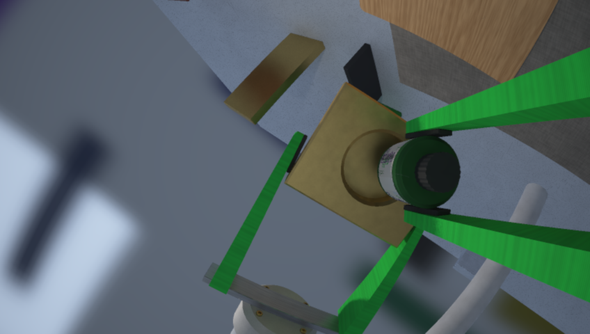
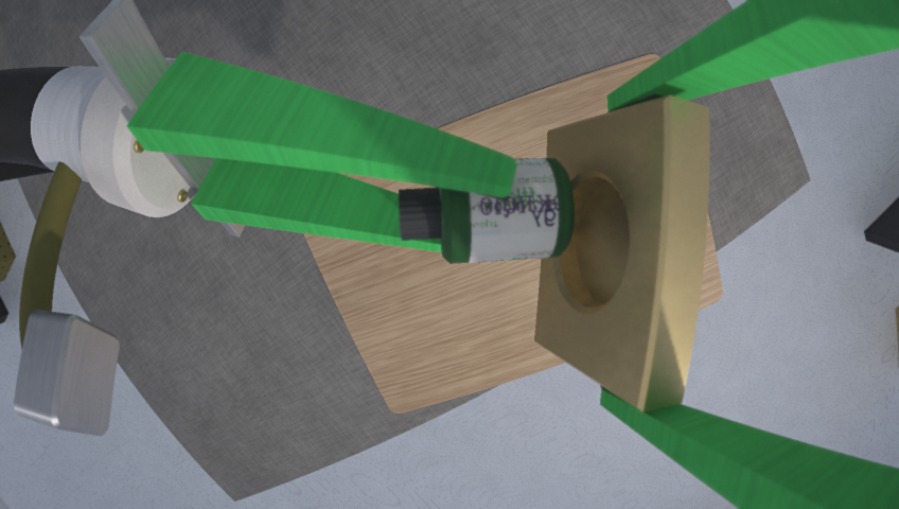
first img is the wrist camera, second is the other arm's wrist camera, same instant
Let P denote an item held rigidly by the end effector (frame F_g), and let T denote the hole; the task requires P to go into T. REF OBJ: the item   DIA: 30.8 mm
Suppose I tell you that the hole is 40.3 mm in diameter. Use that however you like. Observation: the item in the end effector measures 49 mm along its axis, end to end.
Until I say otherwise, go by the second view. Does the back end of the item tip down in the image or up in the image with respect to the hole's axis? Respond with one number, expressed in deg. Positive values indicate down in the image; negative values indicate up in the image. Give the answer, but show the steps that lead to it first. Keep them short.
Leading end at x=559, y=207
30 mm back along its center line: x=464, y=211
If it were straight, that would be at x=468, y=201
The difference has a component of 10.1 px down in the image
At about 3.4 px/mm, that's 10.1 / 3.4 = 3.0 mm
Its back end leans asin(3.0 / 30) = 6° that way, so its leading end points up in the image
Final answer: 6

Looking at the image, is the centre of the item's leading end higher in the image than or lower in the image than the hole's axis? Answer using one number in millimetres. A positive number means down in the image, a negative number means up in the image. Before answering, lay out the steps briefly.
Leading end at x=559, y=207, hole at x=585, y=242
Gap along the axis ≈ 6.3 mm
Pushed straight in, it lands at x=577, y=208
Its miss has a component of 33.1 px up in the image
Scale that way ≈ 3.21 px/mm
Offset = 33.1 / 3.21 = 10.3 mm
Final answer: -10.3

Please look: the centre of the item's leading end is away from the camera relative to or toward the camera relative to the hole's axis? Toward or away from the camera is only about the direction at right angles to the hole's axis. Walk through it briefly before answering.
The second view: leading end at x=559, y=207, hole at x=585, y=242
The first view: leading end at x=403, y=171, hole at x=380, y=168
Let g be the gap along the axis, d the offset away from the second view's camera, and s the offset downward in the second view
s ≈ -10.3 mm
In the second view it looks 8.3 mm out along the axis: 0.84 g + 0.55 d + 0.02 s = 8.3
In the first view it looks -8.1 mm across the axis (down is positive): -0.97 d + 0.23 s = -8.1
Solving: g = 6.3 mm, d = 5.9 mm
Final answer: Away

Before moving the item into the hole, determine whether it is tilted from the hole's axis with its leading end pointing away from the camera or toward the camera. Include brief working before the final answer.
If it were straight, the item would be seen about 60° from end-on
It's seen about 72° from end-on
Its back end leans 72 - 60 = 12° away from the camera, so its leading end points toward the camera
Final answer: Toward
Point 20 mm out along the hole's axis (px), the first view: x=388, y=178
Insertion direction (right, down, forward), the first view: [0.08, -0.20, 0.98]
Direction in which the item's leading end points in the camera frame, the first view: [0.06, 0.02, 1.00]
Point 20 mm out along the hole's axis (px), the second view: x=527, y=239
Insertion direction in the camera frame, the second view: [0.97, 0.02, 0.26]
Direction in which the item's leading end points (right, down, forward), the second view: [1.00, -0.06, 0.05]
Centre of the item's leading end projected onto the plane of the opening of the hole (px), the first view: x=400, y=169
